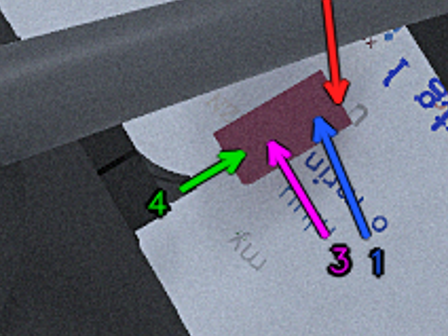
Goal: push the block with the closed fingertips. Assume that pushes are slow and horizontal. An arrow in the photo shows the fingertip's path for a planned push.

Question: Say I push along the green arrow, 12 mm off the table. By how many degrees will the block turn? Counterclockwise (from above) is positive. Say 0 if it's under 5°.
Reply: 0
